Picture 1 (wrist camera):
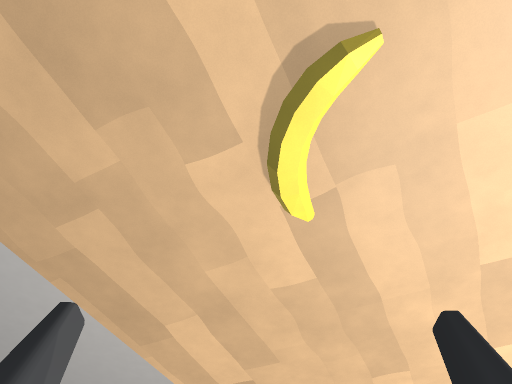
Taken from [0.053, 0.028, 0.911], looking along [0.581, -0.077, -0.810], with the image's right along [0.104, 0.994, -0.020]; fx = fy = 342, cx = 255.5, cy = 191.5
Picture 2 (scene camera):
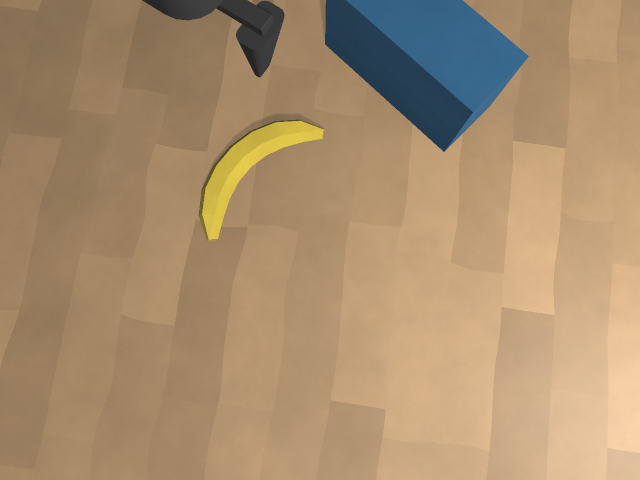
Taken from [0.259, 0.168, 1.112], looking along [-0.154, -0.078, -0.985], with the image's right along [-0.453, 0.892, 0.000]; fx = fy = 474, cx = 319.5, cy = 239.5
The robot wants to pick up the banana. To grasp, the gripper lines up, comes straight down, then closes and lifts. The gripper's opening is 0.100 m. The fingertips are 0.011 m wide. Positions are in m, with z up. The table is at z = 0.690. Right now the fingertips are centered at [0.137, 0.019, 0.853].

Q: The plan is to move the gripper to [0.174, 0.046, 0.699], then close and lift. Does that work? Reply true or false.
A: true
